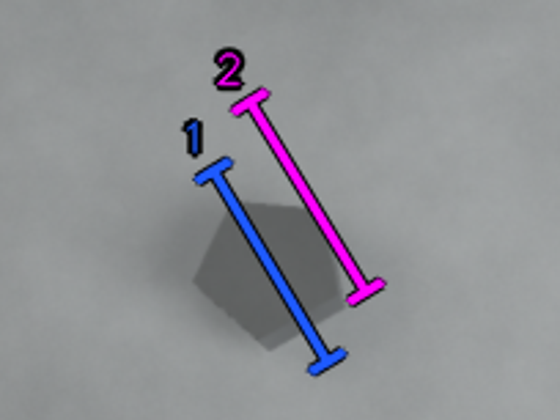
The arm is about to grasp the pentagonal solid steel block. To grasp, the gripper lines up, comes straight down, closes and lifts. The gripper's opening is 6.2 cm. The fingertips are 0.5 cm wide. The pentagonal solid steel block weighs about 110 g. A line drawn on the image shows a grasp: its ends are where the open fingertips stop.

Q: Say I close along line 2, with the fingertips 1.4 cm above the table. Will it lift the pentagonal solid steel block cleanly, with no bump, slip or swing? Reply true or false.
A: false
